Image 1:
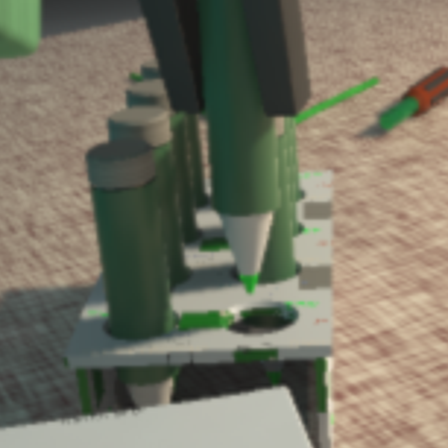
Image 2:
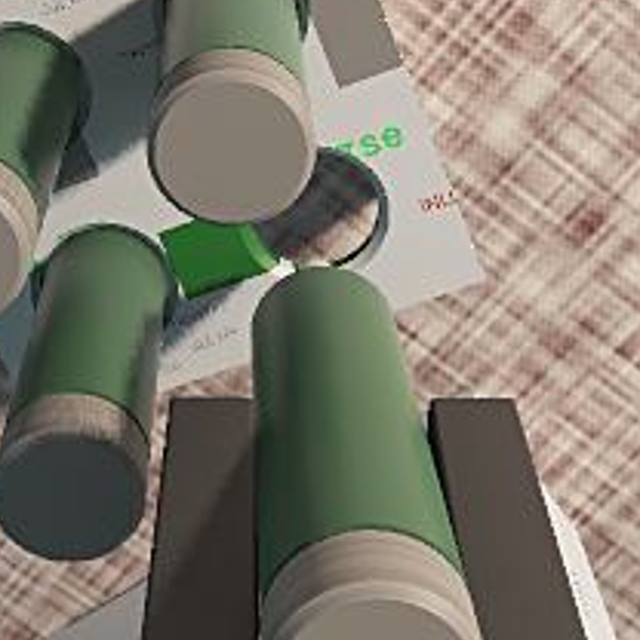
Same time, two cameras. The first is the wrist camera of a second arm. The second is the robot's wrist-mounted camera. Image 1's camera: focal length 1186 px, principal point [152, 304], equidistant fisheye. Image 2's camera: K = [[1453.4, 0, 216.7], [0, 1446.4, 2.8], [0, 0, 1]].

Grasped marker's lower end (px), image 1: [250, 293]
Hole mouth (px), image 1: [259, 317]
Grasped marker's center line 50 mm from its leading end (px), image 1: [240, 118]
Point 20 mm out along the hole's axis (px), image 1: [253, 252]
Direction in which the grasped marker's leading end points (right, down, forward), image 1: [0.08, 0.94, 0.34]
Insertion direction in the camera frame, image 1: [0.12, 0.91, 0.41]
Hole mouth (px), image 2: [314, 216]
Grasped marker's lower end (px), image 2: [311, 260]
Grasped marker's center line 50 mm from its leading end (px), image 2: [337, 427]
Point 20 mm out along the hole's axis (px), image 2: [322, 276]
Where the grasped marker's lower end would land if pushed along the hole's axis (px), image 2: [308, 234]
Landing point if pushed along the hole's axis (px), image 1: [252, 321]
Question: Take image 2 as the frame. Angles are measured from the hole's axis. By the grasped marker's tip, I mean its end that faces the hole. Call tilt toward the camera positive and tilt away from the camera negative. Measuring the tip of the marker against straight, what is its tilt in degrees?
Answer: -5°
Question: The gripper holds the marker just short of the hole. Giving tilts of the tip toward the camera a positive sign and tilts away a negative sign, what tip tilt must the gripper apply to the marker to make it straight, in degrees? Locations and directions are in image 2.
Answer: +5°
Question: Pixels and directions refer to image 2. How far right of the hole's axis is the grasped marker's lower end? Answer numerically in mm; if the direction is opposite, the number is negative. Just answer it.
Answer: -1.2
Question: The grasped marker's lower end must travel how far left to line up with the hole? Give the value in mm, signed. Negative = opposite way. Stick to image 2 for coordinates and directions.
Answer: -1.2
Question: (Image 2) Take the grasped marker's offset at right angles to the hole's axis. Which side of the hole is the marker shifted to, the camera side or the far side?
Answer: The far side, 2.9 mm.
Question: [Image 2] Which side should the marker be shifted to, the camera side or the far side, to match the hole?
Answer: The camera side, 2.9 mm.
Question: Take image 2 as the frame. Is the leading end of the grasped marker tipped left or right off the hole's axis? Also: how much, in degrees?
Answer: Left, 1 degree
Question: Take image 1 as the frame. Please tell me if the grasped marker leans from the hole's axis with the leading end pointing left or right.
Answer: Left
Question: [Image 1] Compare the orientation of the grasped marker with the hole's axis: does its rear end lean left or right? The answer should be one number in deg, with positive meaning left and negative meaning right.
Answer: -2
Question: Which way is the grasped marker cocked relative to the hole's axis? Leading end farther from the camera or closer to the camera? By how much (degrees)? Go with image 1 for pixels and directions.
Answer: Closer, 4 degrees
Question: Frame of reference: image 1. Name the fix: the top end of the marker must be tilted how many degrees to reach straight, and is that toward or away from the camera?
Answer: 4 degrees toward the camera
